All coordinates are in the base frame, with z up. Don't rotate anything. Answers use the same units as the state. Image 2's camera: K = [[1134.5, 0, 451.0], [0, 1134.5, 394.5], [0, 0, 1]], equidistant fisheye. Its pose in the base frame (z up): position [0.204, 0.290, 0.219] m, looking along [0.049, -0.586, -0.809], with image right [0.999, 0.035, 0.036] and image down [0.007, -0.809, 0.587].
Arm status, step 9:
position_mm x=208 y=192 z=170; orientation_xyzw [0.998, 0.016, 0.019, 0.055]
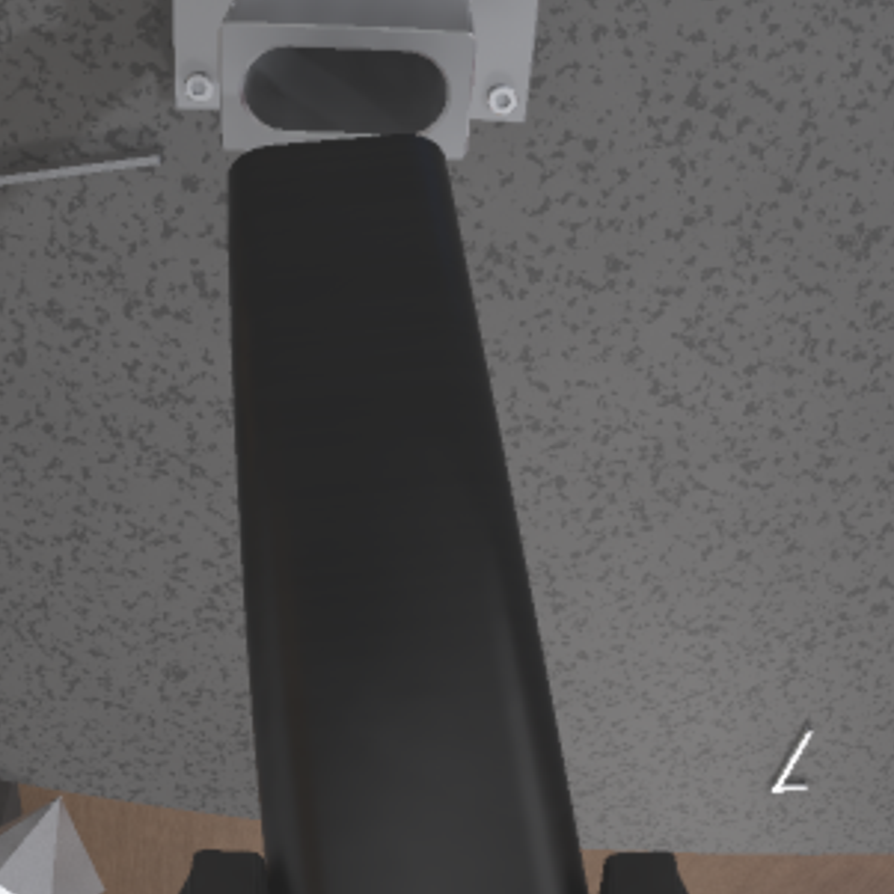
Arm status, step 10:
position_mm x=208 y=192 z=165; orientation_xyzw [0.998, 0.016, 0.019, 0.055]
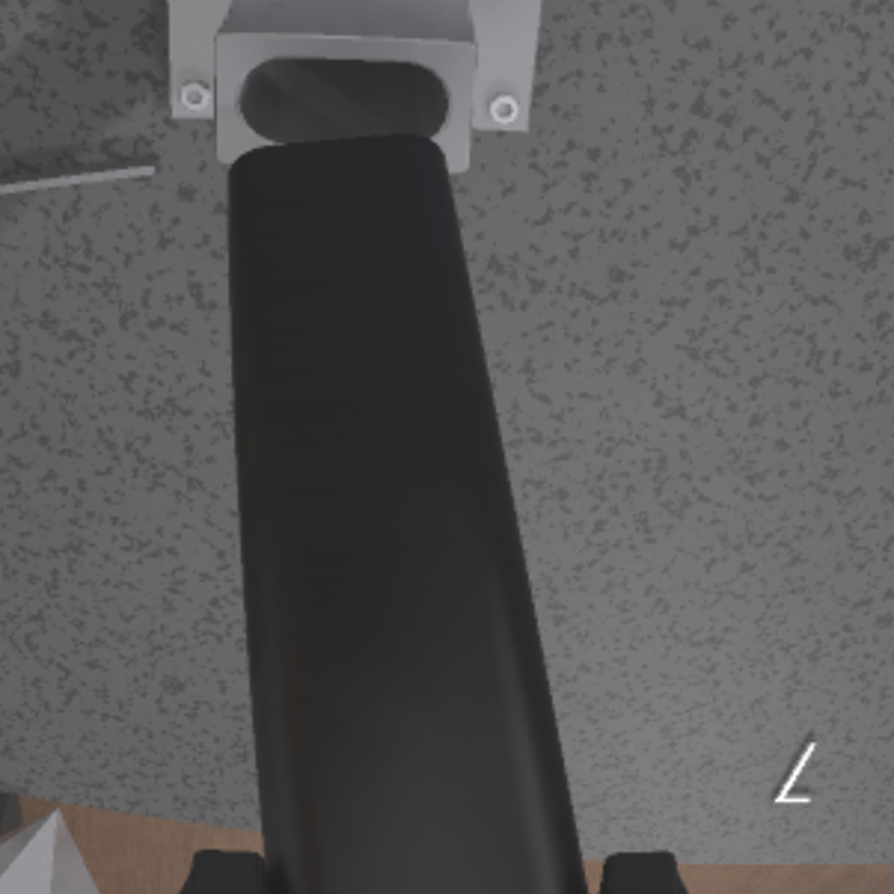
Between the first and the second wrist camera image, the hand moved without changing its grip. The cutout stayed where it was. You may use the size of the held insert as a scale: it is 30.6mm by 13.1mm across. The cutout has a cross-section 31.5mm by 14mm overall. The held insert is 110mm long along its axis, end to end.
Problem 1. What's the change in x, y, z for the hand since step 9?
x=0 y=0 z=-5
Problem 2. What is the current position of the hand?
x=208 y=192 z=165
